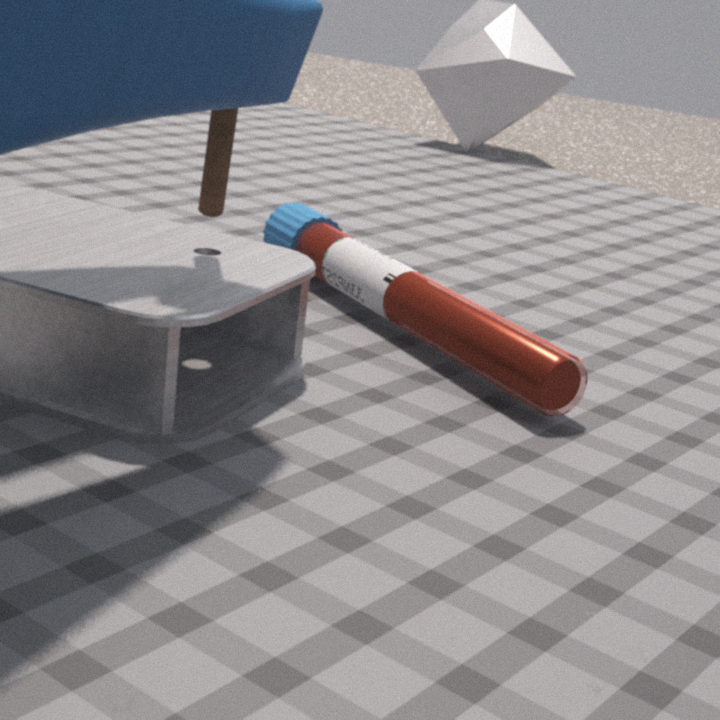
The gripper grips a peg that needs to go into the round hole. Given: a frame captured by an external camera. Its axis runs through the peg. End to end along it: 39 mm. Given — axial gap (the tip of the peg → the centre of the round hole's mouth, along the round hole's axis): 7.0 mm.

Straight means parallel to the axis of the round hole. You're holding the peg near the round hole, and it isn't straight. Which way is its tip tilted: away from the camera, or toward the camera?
away
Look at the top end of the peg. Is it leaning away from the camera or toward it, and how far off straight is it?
Toward the camera, 14 degrees
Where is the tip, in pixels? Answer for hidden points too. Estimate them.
[210, 212]
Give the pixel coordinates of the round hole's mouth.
[207, 251]
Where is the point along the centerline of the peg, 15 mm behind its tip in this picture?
[222, 126]
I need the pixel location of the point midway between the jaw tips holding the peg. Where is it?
[265, 30]
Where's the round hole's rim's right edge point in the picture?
[221, 252]
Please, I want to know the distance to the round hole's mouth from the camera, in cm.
20.3 cm
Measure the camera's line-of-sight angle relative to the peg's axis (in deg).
62°
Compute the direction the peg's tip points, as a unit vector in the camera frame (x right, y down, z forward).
[-0.19, 0.81, 0.55]
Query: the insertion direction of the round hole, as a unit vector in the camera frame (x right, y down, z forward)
[-0.12, 0.93, 0.34]
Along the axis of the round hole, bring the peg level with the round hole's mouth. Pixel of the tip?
[207, 254]
